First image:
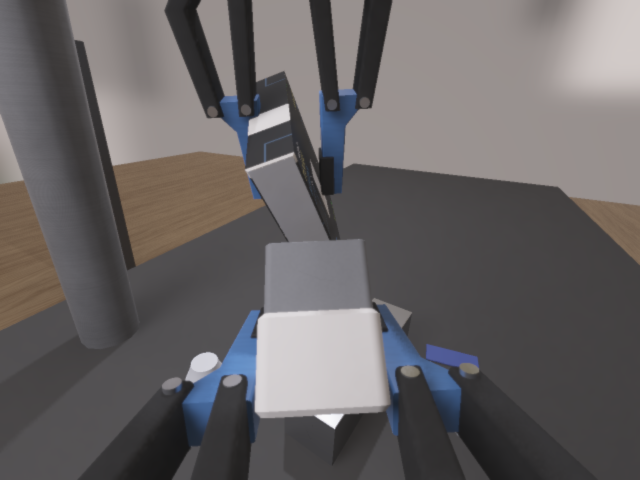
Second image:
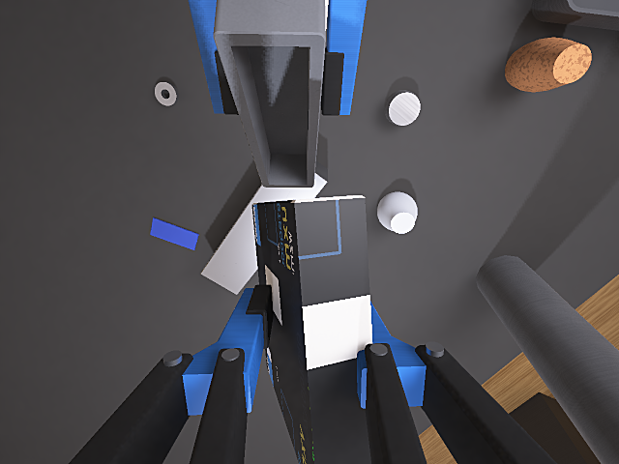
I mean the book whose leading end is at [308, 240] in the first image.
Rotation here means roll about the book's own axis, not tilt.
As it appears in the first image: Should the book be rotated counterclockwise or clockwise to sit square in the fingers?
clockwise

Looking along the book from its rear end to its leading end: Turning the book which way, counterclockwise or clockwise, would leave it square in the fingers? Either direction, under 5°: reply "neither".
counterclockwise
